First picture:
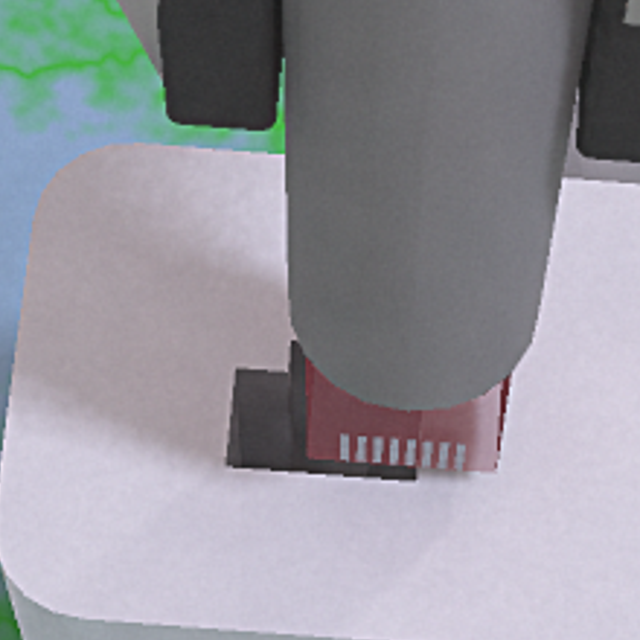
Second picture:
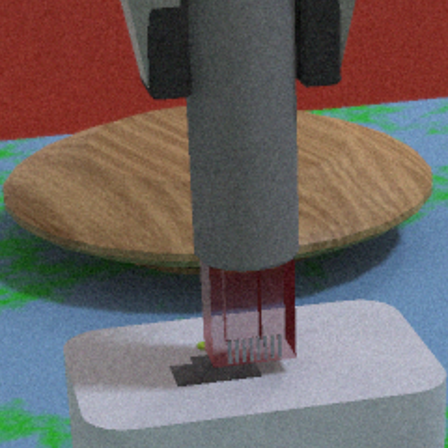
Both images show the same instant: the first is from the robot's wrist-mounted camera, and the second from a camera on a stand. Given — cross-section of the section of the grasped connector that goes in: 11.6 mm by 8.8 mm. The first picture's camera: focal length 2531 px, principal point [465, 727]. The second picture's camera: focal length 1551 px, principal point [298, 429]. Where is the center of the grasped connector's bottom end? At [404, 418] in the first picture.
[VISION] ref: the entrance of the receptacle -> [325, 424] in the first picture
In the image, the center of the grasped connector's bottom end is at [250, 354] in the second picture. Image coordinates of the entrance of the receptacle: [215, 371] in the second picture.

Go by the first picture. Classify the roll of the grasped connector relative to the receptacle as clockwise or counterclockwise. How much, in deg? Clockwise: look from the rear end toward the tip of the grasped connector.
0°
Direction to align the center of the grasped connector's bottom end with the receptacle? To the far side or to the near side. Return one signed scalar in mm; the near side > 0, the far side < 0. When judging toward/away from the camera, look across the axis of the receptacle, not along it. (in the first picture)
-0.4
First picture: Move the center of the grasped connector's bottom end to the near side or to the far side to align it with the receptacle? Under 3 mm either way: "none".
none
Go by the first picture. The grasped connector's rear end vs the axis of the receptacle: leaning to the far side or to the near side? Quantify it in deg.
0°
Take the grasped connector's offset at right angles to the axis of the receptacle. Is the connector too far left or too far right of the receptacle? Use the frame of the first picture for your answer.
right
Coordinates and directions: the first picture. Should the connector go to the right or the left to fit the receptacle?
It should go to the left.
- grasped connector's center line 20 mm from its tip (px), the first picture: [417, 255]
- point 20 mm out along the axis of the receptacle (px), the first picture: [326, 264]
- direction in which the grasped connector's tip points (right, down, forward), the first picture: [-0.06, 0.33, 0.94]
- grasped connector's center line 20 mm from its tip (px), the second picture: [245, 217]
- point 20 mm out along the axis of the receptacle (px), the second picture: [209, 235]
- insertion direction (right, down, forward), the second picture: [0.02, 0.89, 0.46]
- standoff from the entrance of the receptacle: 2.0 mm
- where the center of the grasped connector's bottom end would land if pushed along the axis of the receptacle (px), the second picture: [250, 367]
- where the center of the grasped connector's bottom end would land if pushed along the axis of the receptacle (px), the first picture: [403, 433]
